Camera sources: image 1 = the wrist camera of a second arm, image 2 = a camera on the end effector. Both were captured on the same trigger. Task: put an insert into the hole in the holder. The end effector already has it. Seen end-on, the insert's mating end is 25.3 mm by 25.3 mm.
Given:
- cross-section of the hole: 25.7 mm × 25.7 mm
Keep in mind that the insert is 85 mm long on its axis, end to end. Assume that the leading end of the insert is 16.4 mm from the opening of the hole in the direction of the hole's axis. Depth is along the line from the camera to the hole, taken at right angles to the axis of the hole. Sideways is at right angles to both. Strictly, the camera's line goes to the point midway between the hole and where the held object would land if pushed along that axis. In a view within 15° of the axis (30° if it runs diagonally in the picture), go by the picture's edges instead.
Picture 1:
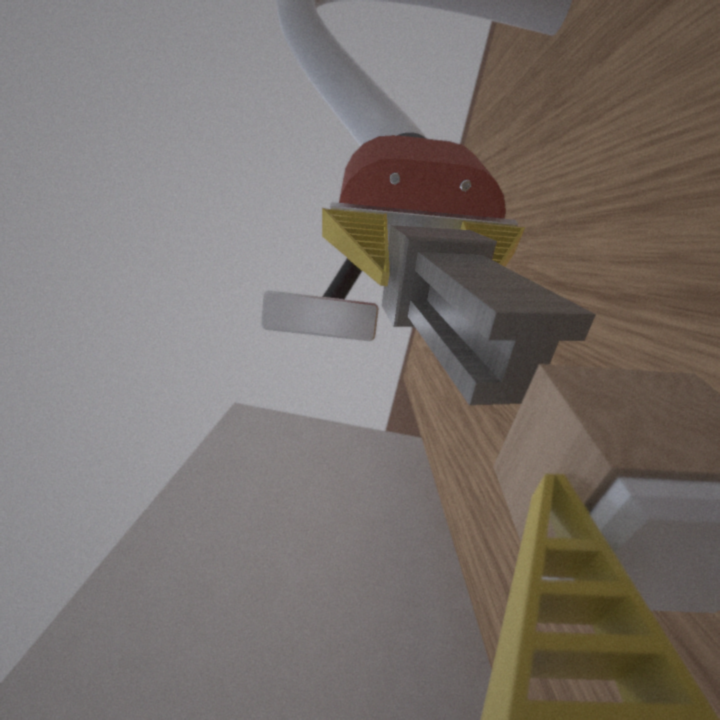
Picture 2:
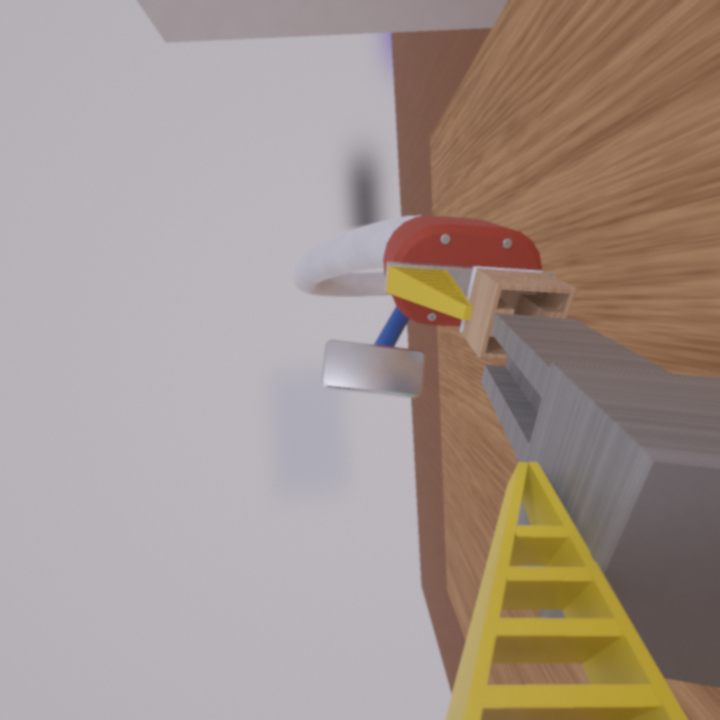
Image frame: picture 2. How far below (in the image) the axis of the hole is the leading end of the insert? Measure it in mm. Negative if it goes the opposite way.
6.9
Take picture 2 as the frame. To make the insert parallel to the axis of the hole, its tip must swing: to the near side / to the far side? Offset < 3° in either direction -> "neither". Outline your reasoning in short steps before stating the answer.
Tip at [525, 352]
50 mm back along its center line: [601, 432]
If it were straight, that would be at [629, 455]
The difference has a component of 32.0 px to the near side
At about 3.44 px/mm, that's 32.0 / 3.44 = 9.3 mm
Its tail end leans asin(9.3 / 50) = 11° that way, so its tip points to the far side
Answer: near side
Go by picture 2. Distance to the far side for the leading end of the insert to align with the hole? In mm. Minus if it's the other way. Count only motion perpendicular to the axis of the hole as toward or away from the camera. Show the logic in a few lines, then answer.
Picture 2: tip at [525, 352], hole at [526, 324]
Picture 1: tip at [529, 362], hole at [582, 423]
Let g be the gap along the axis, d the offset away from picture 2's camera, and s the offset downward in picture 2
s ≈ 6.9 mm
In picture 2 it looks 6.5 mm out along the axis: 0.56 g + 0.83 d - 0.04 s = 6.5
In picture 1 it looks 17.4 mm out along the axis: 0.8 g - 0.1 d + 0.59 s = 17.4
Solving: g = 16.3 mm, d = -2.8 mm
Answer: 2.8
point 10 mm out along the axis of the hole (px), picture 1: [560, 393]
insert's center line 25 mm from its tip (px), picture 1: [483, 321]
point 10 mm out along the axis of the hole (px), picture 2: [538, 335]
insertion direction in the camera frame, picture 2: [-0.02, -0.46, 0.89]
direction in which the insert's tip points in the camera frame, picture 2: [0.12, -0.36, 0.93]
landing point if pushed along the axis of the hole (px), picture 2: [507, 333]
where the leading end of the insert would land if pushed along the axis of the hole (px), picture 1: [560, 408]
